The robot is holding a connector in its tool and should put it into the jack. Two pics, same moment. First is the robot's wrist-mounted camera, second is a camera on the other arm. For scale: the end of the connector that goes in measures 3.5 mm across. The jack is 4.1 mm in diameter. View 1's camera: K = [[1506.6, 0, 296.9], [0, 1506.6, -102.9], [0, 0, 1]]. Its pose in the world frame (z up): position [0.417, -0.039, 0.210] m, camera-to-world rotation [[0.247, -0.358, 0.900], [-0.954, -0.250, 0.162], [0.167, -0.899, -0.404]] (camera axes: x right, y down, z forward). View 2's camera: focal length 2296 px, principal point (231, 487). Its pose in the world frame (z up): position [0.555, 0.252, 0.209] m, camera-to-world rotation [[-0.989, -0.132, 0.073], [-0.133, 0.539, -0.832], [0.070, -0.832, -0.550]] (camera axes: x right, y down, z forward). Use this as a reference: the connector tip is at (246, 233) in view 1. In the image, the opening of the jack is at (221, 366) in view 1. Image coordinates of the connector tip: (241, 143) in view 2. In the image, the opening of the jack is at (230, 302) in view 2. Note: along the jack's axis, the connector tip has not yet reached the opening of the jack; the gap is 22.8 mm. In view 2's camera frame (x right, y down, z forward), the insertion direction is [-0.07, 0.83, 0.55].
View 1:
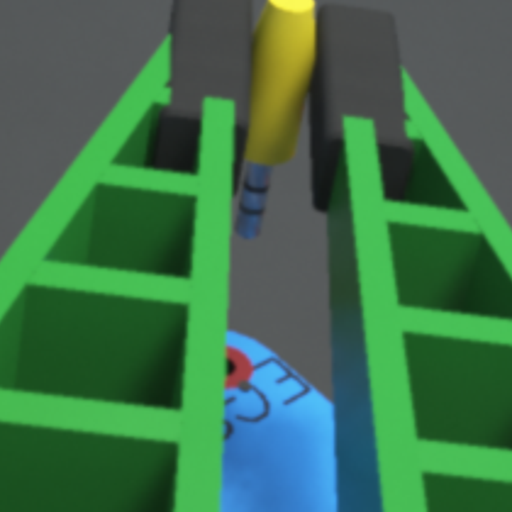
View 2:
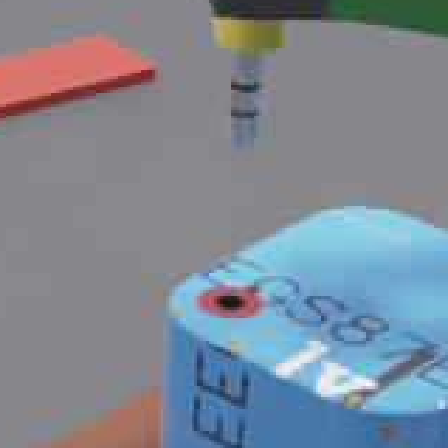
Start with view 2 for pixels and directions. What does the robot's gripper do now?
It's lined up and straight, so slide it straight in.
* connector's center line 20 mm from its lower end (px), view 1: (270, 107)
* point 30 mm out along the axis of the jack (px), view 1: (255, 190)
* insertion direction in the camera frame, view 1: [-0.17, 0.90, 0.40]
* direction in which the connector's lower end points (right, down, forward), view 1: [-0.17, 0.90, 0.40]
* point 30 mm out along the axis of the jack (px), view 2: (247, 90)
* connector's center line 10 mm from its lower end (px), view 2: (247, 69)
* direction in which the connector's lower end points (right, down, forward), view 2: [-0.07, 0.83, 0.55]
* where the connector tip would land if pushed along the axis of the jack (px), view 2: (228, 302)
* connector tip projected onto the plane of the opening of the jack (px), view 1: (221, 365)
